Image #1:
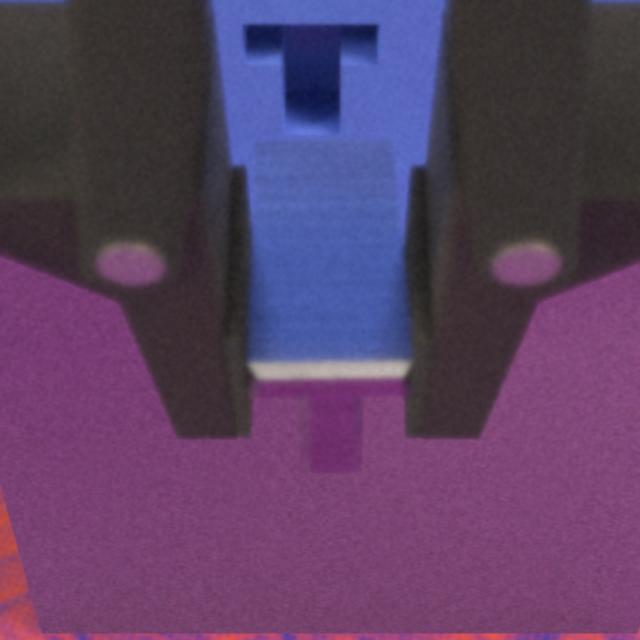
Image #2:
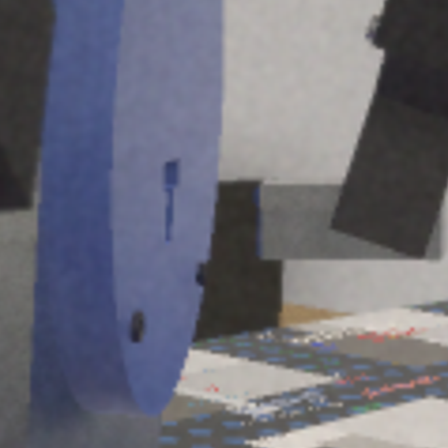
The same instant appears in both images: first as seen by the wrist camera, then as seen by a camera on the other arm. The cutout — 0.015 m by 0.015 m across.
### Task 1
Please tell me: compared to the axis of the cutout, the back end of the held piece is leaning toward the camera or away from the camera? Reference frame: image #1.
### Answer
toward
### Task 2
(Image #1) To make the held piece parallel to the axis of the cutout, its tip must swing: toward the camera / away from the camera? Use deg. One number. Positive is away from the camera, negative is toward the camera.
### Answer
-2.6
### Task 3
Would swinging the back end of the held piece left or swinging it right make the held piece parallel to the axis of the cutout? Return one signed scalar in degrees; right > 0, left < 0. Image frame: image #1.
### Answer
-1.1
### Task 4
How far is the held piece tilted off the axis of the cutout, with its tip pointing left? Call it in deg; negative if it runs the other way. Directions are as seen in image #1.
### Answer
+1.1
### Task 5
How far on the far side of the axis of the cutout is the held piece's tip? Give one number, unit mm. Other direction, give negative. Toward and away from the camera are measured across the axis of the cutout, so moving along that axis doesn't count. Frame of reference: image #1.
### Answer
+2.6
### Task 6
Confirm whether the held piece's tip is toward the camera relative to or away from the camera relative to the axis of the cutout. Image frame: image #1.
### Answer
away
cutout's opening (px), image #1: (311, 81)
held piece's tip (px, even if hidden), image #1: (324, 190)
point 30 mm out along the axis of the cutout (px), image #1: (308, 260)
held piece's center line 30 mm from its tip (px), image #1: (329, 392)
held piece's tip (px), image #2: (258, 219)
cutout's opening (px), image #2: (170, 201)
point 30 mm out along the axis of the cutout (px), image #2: (333, 210)
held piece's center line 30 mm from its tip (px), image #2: (422, 220)
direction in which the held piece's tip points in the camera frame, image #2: [-1.00, 0.00, 0.02]
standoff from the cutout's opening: 16.1 mm
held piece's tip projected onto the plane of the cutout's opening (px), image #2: (170, 215)
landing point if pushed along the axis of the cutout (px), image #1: (324, 100)
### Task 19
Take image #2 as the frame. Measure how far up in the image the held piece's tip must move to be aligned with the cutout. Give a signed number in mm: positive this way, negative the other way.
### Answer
+2.4
